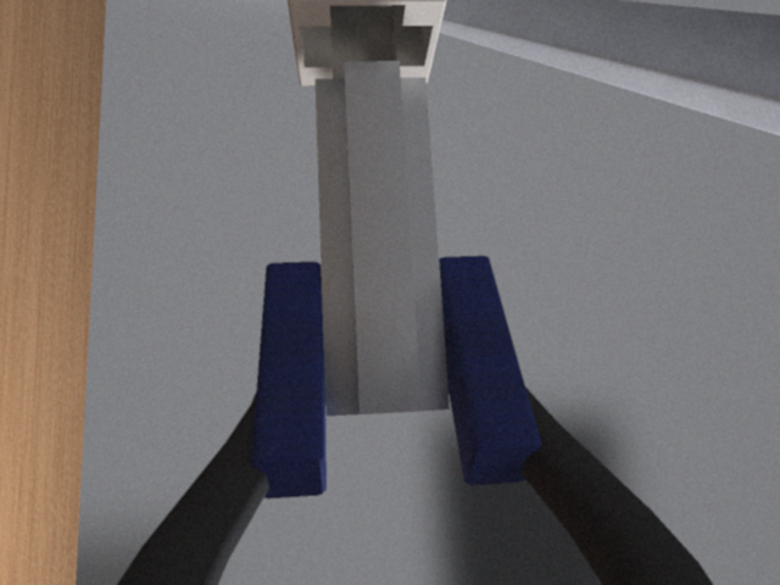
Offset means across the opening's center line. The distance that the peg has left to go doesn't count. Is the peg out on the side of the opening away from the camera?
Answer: Yes

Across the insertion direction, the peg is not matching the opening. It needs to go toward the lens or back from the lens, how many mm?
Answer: Toward the lens, 5.8 mm.
